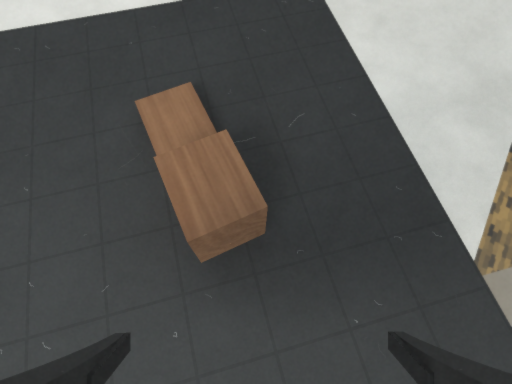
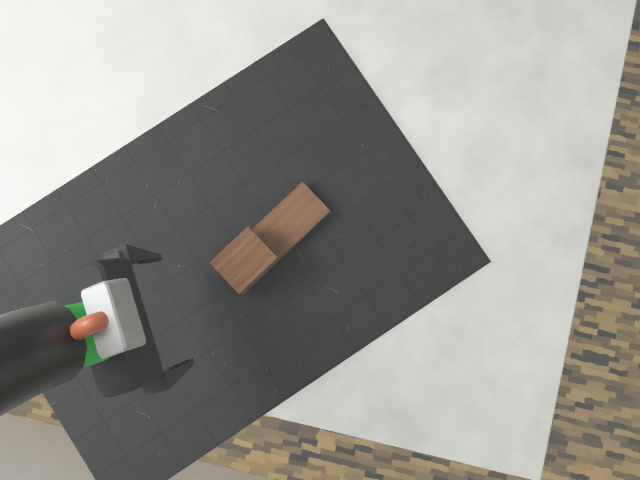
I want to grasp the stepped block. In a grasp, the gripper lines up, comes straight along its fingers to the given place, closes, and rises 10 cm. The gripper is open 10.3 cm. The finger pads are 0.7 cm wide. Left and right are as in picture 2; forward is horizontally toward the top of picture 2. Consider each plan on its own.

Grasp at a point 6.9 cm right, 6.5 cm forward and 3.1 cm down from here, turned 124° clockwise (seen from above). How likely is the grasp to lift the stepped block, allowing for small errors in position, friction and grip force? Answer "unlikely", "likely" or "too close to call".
unlikely

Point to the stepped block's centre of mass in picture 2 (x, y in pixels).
(259, 249)

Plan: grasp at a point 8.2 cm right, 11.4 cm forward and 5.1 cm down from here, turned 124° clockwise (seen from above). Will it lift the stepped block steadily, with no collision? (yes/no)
no

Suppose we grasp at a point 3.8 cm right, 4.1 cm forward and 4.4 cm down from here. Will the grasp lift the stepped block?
No

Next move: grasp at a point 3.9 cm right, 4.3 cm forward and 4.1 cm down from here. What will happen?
It slips out as the fingers close.

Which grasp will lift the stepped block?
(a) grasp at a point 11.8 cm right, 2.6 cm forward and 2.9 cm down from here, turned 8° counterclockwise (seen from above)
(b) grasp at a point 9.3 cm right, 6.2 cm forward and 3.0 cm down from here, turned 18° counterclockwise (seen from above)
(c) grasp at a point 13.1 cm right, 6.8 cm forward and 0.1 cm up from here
(b)
